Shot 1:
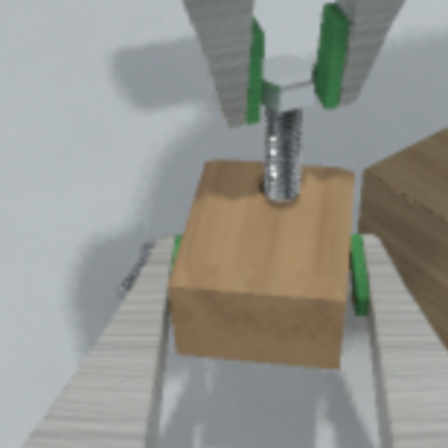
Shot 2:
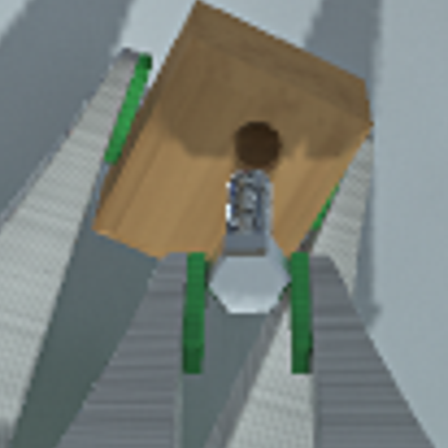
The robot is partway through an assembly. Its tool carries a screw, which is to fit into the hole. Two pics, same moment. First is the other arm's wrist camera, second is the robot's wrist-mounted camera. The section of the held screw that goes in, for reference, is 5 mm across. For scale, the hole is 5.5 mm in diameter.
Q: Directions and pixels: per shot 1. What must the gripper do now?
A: Swing the screw's tail end 2.3° farther from the camera, pivoting on its tip. Shift the screw 0.7 mm left and 4.0 mm farther from the camera. Then guide it straight in.
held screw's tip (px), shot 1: [282, 191]
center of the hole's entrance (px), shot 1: [277, 184]
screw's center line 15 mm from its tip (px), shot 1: [284, 101]
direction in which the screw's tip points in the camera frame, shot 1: [0.00, 0.70, 0.71]
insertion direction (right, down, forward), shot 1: [0.00, 0.73, 0.68]
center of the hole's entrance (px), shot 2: [257, 147]
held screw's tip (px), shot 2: [250, 186]
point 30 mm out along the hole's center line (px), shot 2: [258, 289]
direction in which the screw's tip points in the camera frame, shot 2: [0.01, -0.59, 0.81]
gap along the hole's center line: 1.9 mm
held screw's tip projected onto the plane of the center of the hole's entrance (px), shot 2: [250, 178]
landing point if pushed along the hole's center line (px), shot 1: [282, 201]

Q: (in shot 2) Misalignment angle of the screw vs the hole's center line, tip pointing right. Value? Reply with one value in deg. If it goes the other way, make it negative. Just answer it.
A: 0.6
